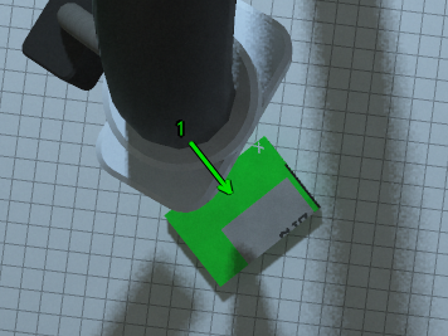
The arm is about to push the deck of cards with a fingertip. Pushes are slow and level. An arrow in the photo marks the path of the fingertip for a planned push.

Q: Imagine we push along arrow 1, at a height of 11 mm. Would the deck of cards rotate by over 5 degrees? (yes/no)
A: no
